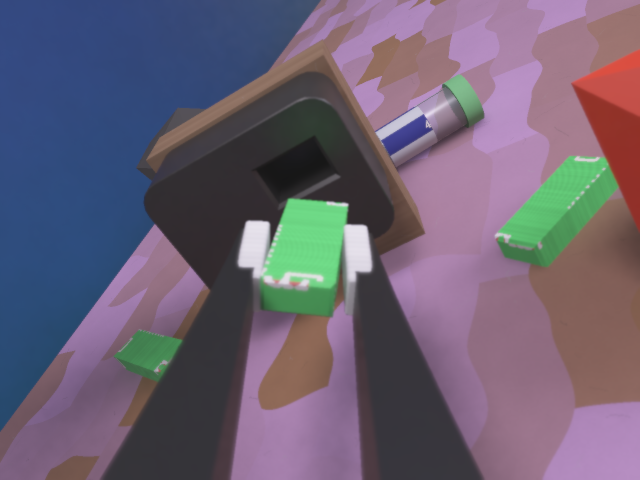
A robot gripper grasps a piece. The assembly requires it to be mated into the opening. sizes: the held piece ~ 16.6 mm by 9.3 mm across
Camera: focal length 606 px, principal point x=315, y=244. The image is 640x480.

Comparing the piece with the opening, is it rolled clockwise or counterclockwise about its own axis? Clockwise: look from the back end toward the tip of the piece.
clockwise
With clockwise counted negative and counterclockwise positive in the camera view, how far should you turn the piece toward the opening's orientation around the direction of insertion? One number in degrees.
+33°
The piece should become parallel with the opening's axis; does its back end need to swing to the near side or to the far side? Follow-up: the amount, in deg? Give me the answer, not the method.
far side, 2°
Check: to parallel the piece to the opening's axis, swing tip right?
no
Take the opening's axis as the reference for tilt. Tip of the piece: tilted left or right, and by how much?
Right by 7°
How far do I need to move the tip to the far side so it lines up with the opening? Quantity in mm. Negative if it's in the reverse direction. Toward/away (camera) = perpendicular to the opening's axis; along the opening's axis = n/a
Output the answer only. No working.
-3
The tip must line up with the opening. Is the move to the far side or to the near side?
near side
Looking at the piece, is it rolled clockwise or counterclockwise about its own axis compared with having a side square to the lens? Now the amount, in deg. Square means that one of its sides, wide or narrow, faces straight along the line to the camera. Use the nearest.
counterclockwise, 10°
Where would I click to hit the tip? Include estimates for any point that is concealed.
x=317, y=214
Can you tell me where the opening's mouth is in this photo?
x=295, y=173
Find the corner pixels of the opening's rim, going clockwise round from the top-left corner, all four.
x=255, y=172, x=313, y=140, x=335, y=175, x=279, y=205
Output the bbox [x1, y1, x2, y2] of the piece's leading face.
[292, 200, 344, 228]
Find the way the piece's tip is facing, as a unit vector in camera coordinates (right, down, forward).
[0.11, -0.48, 0.87]
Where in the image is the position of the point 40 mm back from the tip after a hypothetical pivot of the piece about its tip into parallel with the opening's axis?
x=318, y=298
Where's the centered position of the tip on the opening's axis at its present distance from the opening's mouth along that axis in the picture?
x=293, y=205
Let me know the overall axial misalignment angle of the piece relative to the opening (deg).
7°
